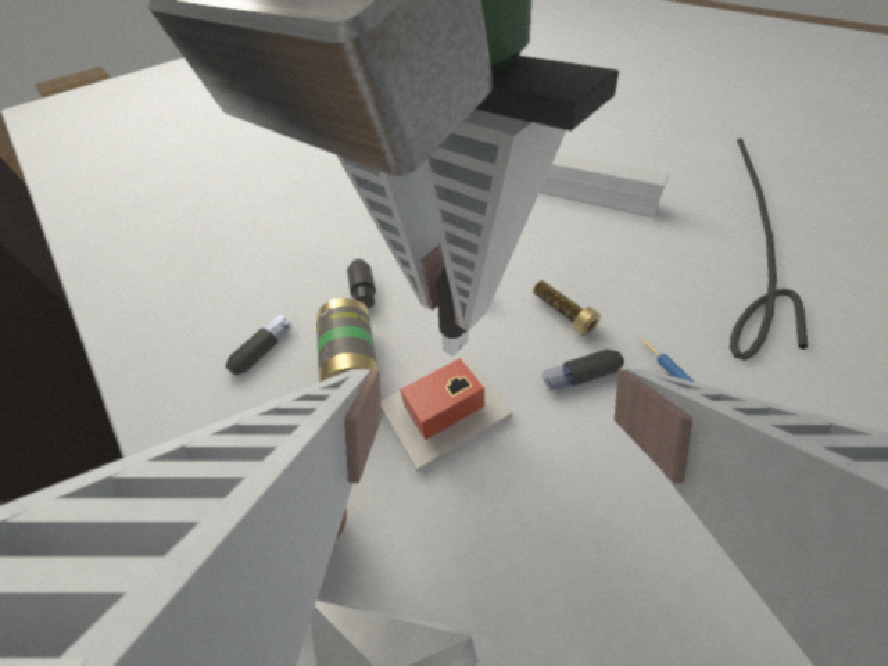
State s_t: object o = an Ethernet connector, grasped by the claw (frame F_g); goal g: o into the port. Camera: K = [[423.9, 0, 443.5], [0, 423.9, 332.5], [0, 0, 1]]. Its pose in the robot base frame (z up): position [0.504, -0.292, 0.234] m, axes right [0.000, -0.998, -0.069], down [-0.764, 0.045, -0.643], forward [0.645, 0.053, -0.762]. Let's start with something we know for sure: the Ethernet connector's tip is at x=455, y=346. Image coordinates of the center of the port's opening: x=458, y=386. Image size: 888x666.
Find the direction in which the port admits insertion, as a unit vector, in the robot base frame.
[0.00, 0.00, -1.00]
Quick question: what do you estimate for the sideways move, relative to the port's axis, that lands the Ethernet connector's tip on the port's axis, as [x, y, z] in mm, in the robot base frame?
[0.0, 0.0, 0.0]
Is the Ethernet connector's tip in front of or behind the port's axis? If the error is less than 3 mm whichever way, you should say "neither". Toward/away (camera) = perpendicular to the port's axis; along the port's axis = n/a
neither
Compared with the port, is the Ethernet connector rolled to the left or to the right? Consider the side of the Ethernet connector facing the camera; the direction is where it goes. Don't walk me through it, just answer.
right
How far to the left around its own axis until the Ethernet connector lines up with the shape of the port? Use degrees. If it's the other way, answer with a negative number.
19.4
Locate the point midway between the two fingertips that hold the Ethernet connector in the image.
x=453, y=308
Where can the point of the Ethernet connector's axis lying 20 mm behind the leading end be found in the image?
x=454, y=319
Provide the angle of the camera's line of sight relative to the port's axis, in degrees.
33.0°
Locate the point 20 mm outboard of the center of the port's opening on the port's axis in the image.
x=456, y=365
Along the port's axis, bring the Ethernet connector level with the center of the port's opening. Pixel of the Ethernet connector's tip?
x=458, y=386
